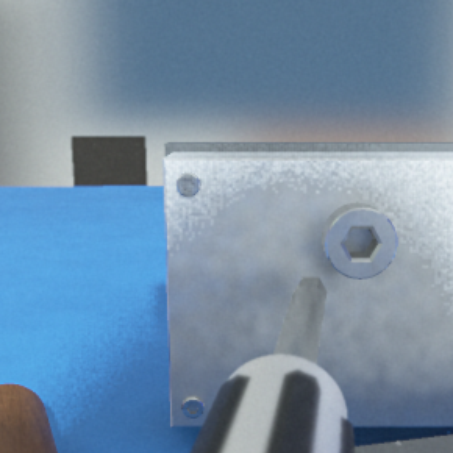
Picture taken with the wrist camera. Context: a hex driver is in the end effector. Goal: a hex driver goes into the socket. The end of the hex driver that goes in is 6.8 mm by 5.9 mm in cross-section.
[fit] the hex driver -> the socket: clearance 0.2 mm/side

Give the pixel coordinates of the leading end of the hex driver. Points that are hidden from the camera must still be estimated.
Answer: (310, 290)

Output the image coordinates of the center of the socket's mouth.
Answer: (361, 244)

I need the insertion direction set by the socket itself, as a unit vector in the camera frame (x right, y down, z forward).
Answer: [0.00, -0.28, 0.96]

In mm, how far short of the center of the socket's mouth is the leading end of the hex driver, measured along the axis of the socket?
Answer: Hard to tell from nearly end-on: roughly 0 to 11 mm. A look from the side would help.

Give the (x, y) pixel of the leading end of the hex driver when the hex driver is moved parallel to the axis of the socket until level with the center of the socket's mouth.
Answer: (309, 285)

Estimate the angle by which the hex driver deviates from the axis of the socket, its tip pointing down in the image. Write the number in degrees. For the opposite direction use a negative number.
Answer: -1

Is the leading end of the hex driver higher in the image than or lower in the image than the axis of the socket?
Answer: lower

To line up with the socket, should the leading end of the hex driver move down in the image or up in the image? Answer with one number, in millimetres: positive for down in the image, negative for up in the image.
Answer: -9

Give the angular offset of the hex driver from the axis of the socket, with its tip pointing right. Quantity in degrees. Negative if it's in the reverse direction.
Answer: 7

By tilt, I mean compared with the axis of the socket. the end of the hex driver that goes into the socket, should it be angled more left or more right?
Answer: left

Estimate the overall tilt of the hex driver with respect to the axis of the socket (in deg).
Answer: 7 degrees
